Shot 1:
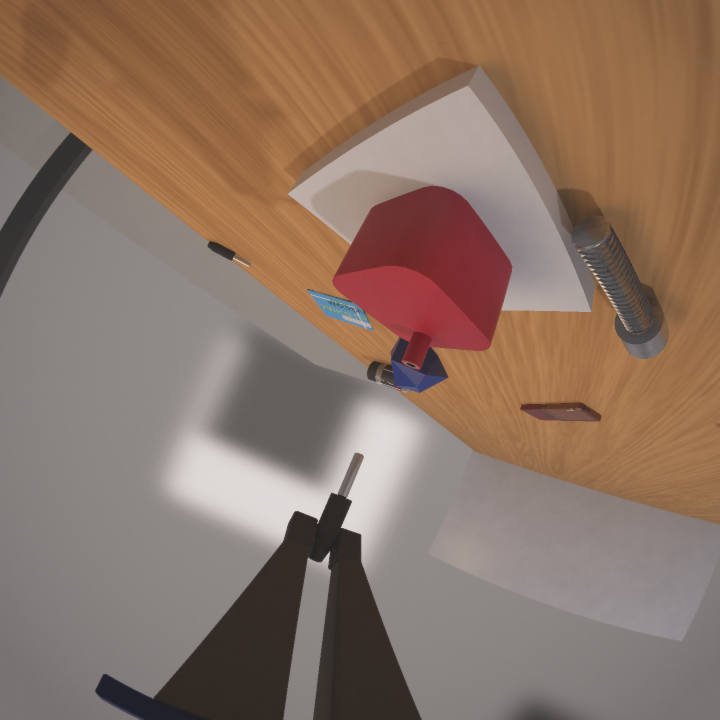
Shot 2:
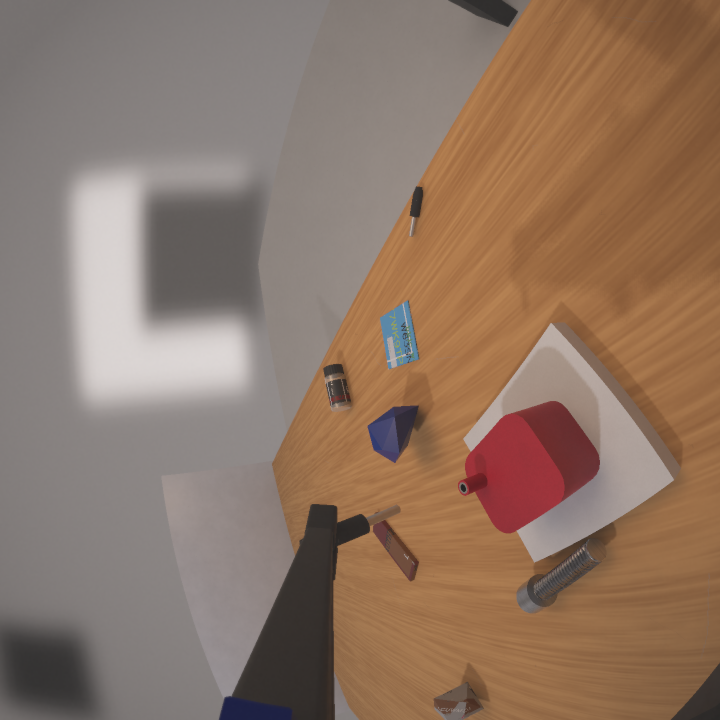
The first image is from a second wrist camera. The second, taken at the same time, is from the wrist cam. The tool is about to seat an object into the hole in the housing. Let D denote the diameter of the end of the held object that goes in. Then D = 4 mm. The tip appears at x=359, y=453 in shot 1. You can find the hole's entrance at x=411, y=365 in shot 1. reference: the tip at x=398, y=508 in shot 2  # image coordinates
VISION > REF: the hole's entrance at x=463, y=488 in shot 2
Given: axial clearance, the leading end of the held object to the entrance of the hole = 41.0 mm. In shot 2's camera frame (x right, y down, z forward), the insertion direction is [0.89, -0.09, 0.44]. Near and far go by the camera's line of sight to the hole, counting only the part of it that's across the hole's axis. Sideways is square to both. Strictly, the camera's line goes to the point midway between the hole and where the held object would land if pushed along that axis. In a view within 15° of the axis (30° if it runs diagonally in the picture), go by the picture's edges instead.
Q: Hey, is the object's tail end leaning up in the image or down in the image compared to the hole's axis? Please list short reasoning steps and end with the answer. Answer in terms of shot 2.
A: Tip at x=398, y=508
20 mm back along its center line: x=359, y=525
If it were straight, that would be at x=356, y=521
The difference has a component of 4.6 px down in the image
At about 2.43 px/mm, that's 4.6 / 2.43 = 1.9 mm
Its tail end leans asin(1.9 / 20) = 5° that way, so its tip points up in the image
Answer: down
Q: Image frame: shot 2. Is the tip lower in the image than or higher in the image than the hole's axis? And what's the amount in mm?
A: higher, 1.3 mm
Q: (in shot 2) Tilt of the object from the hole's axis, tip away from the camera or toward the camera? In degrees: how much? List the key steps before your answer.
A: If it were straight, the object would be seen about 64° from end-on
It's seen about 58° from end-on
Its tail end leans 64 - 58 = 6° toward the camera, so its tip points away from the camera
Answer: away, 6°
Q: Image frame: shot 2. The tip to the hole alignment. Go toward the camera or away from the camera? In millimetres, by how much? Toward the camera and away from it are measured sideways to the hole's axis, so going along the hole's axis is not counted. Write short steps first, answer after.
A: Shot 2: tip at x=398, y=508, hole at x=463, y=488
Shot 1: tip at x=359, y=453, hole at x=411, y=365
Let g be the gap along the axis, d the offset away from shot 2's camera, and s the offset downward in shot 2
s ≈ -1.3 mm
In shot 2 it looks 28.5 mm out along the axis: 0.8 g + 0.61 d = 28.5
In shot 1 it looks -4.8 mm across the axis (right is positive): 0.54 d + 0.84 s = -4.8
Solving: g = 40.9 mm, d = -6.9 mm
Answer: away, 6.9 mm
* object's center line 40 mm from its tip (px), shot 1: x=319, y=548
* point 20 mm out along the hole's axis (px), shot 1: x=392, y=409
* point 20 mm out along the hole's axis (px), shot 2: x=431, y=500
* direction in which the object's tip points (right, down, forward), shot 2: [0.82, -0.11, 0.56]
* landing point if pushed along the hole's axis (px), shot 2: x=470, y=482
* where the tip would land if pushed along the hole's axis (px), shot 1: x=401, y=357
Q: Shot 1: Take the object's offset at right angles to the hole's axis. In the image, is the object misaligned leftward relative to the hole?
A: Yes
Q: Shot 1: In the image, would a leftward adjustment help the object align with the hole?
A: No
